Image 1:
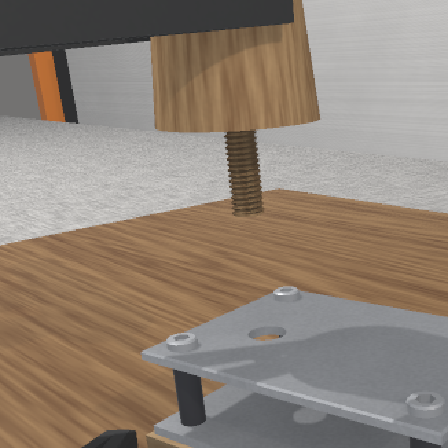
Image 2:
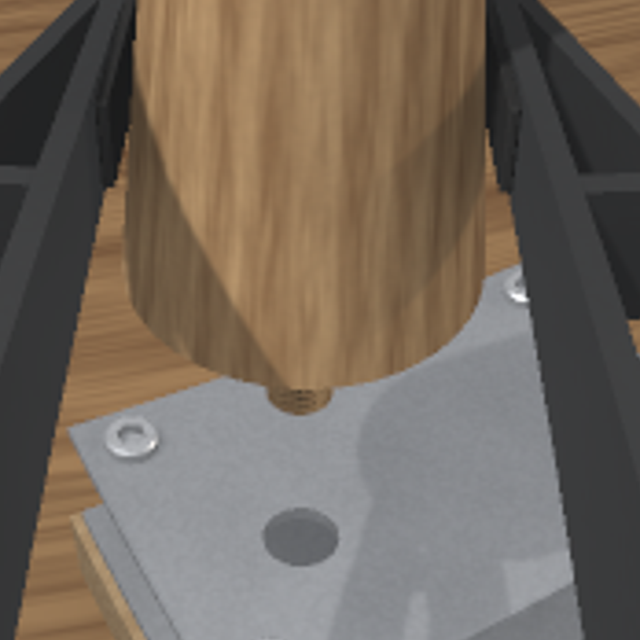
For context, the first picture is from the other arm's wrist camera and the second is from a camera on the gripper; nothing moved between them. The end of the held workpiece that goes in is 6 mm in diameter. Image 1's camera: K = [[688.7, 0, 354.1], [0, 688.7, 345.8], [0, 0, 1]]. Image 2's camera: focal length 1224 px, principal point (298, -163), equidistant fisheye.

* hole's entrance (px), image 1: (267, 333)
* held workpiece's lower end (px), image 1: (248, 213)
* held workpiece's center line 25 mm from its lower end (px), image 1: (233, 66)
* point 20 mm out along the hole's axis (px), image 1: (258, 233)
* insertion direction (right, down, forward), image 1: [0.04, 0.92, 0.39]
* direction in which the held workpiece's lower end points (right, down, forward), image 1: [0.04, 0.91, 0.40]
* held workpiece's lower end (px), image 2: (299, 392)
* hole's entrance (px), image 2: (301, 536)
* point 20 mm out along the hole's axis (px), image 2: (304, 409)
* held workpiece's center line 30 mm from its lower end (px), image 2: (308, 113)
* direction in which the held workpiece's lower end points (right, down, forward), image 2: [-0.02, 0.93, 0.38]
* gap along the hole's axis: 24 mm
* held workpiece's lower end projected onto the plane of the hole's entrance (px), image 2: (296, 546)
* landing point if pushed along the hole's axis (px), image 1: (260, 333)
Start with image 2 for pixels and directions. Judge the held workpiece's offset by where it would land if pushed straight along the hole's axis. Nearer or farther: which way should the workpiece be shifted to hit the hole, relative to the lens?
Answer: Farther
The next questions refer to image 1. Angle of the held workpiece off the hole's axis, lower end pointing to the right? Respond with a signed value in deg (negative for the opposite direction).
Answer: 0
